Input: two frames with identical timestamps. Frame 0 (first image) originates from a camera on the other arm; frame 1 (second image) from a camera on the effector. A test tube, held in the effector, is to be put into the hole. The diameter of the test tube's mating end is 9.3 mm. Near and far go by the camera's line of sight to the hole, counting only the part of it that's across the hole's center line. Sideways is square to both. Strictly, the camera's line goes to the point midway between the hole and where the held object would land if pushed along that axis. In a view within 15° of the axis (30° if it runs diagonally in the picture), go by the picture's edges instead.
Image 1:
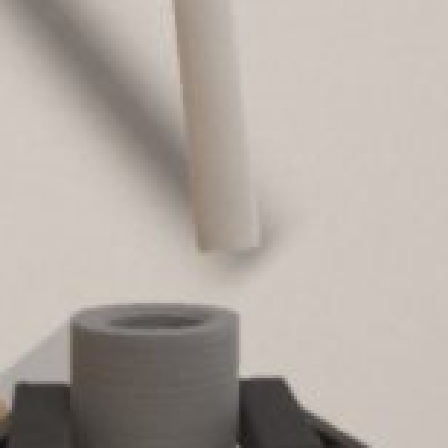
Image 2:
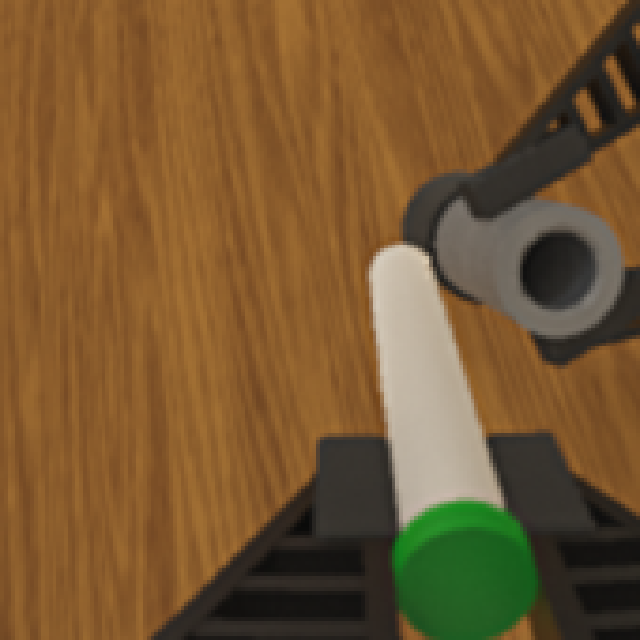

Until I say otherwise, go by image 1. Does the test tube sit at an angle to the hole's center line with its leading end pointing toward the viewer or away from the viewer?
Toward
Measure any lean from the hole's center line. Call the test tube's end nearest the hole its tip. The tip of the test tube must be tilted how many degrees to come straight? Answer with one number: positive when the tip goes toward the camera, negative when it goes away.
-10°
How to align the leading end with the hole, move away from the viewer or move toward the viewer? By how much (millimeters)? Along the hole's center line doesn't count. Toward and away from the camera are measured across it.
Toward, 24 mm
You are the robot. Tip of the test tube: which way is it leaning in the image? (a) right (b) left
a
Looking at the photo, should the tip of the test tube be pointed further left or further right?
It should be pointed further left.
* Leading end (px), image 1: [228, 249]
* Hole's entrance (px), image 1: [154, 317]
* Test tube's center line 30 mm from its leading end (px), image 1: [208, 51]
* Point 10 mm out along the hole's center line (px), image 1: [154, 237]
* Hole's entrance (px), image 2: [560, 271]
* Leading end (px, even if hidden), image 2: [400, 273]
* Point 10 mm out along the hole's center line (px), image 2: [581, 280]
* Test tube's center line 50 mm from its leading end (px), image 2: [426, 396]
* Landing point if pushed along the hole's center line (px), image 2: [394, 269]
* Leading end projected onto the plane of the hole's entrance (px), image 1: [228, 284]
